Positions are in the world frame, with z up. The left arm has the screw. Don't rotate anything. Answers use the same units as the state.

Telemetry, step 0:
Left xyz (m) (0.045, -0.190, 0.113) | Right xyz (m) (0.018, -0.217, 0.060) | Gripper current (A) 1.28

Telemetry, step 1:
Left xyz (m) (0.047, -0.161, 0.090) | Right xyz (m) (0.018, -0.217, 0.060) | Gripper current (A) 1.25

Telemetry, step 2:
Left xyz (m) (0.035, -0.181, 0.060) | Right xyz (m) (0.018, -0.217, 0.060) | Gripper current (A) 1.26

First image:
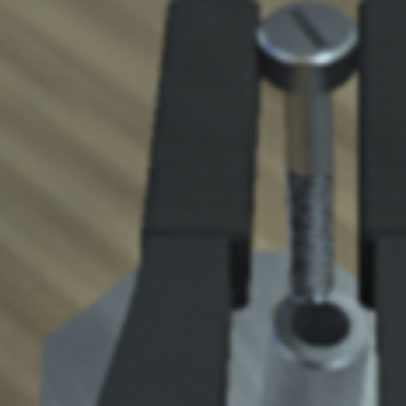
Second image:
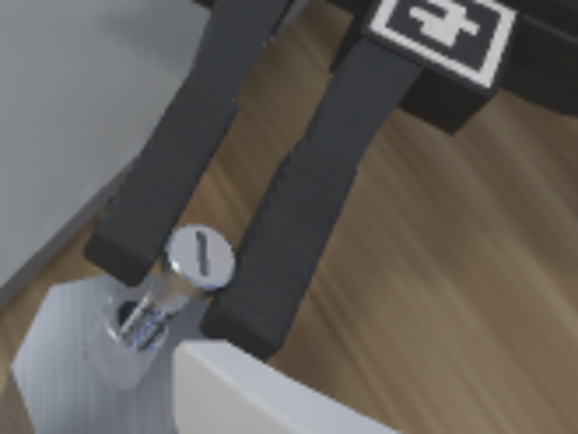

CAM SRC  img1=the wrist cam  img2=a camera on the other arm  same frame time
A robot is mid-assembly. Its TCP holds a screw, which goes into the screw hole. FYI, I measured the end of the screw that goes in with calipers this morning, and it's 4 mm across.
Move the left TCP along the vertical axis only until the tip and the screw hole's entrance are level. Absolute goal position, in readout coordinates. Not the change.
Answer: (0.035, -0.181, 0.059)
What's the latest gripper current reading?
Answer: 1.26 A
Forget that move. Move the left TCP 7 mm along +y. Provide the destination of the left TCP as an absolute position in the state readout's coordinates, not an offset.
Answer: (0.035, -0.174, 0.060)
